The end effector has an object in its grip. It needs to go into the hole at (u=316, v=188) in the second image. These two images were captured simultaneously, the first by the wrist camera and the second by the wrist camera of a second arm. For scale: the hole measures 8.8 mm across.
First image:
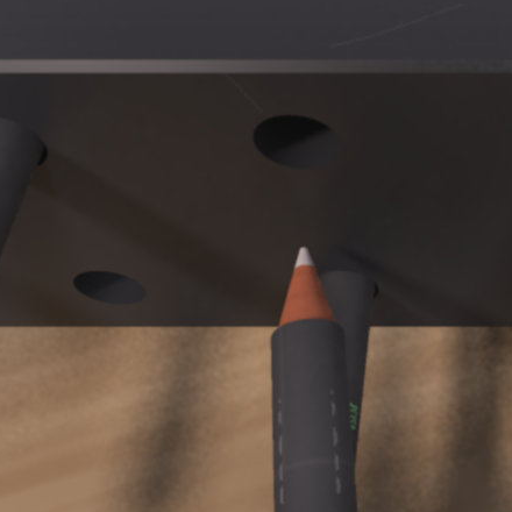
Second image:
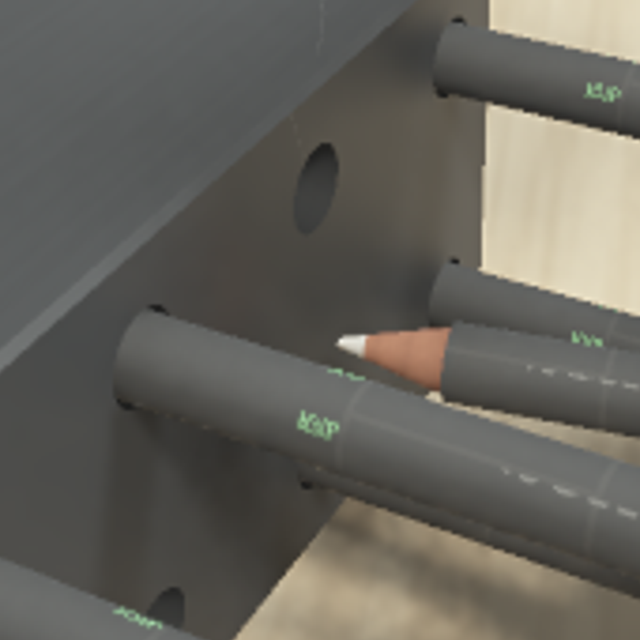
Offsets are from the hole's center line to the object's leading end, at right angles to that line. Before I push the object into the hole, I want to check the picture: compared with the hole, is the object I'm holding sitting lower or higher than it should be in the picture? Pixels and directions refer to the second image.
lower
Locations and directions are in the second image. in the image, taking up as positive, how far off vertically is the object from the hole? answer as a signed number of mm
-13.1 mm
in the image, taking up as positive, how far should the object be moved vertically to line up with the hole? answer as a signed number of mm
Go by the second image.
+13.1 mm
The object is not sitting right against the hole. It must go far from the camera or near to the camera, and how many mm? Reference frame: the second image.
Near to the camera, by 7.5 mm.
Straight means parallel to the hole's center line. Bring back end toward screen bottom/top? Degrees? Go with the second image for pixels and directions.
Toward screen bottom, 6.7°
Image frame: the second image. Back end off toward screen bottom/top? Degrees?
Toward screen top, 6.7°
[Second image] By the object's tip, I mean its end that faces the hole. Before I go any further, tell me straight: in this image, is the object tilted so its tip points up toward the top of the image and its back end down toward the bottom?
No
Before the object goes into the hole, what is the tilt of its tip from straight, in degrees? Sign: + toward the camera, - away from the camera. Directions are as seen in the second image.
+7.9°
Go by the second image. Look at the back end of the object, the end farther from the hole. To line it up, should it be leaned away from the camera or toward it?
Toward it
